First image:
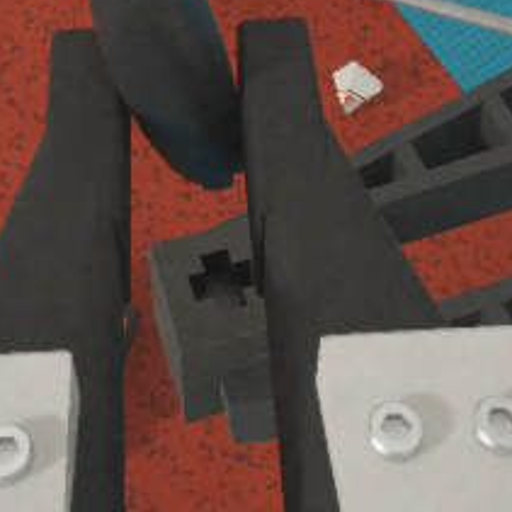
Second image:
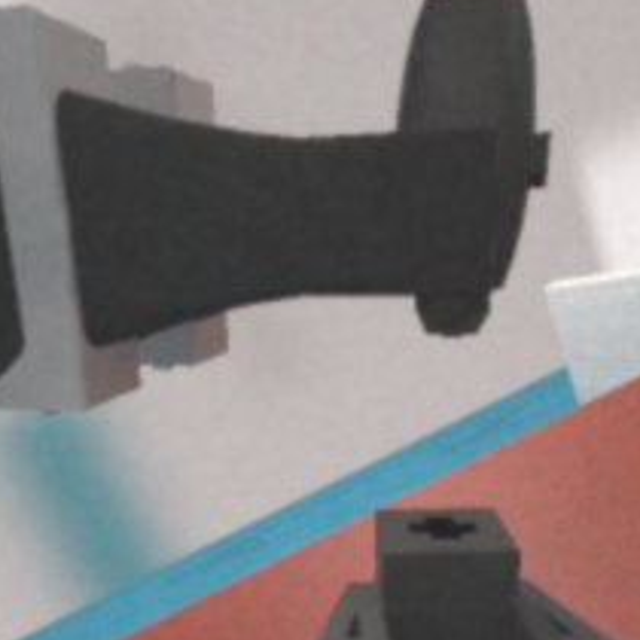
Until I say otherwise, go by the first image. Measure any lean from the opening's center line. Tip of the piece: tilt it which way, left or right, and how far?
15° to the left
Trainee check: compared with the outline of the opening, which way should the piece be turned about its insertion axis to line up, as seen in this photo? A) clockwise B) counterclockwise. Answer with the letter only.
B
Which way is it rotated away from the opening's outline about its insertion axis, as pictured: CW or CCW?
CW
